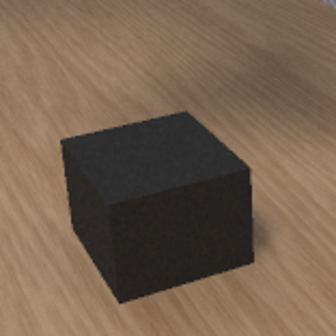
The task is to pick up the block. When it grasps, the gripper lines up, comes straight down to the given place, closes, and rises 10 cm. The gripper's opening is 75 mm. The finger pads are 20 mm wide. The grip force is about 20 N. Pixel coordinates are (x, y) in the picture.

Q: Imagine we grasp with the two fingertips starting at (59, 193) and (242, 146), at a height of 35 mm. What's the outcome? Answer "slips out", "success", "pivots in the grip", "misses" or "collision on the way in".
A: success
